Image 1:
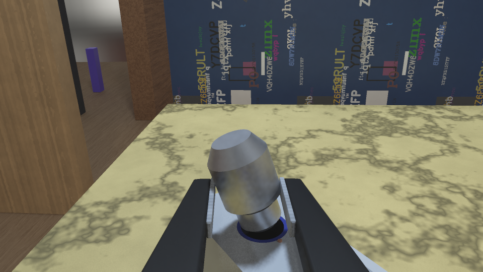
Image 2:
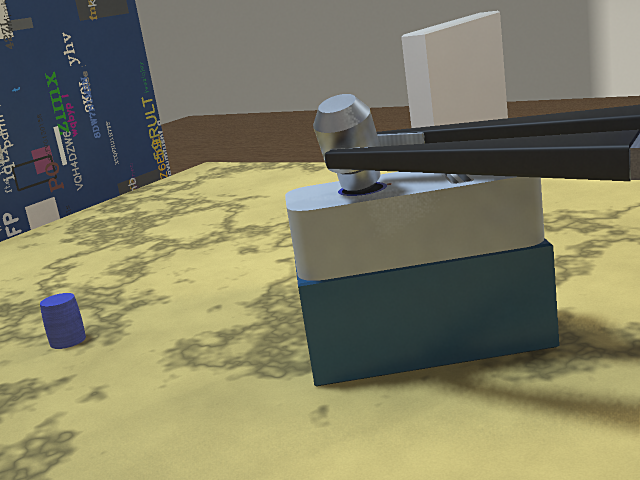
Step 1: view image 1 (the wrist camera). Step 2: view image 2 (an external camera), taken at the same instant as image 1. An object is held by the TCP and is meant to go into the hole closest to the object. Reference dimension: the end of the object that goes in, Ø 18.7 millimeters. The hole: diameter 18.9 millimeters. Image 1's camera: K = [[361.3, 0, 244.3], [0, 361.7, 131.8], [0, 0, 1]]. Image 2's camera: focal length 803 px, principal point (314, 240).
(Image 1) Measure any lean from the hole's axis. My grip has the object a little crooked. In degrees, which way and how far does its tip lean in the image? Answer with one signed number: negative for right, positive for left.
-17°

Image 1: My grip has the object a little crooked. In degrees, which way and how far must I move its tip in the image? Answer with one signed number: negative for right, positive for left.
17°
